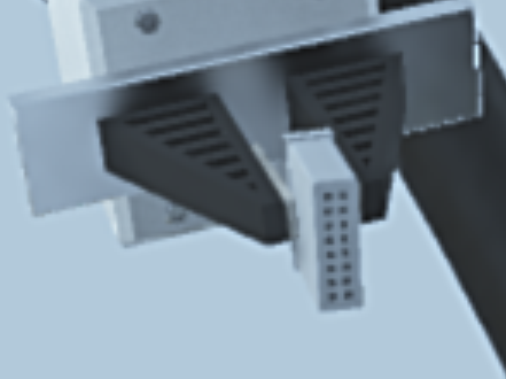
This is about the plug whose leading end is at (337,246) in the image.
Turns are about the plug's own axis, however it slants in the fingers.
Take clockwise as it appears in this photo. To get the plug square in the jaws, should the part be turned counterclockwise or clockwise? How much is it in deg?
counterclockwise, 5°
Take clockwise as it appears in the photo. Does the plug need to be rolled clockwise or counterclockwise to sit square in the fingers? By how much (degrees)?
counterclockwise, 5°
